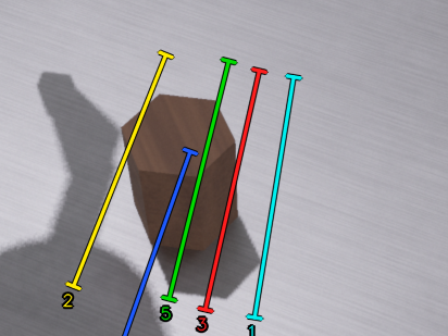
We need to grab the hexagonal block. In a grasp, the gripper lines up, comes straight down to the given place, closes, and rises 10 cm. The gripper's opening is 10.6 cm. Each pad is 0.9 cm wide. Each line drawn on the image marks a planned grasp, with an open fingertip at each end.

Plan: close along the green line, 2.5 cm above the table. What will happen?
It's held firmly, and lifts cleanly.
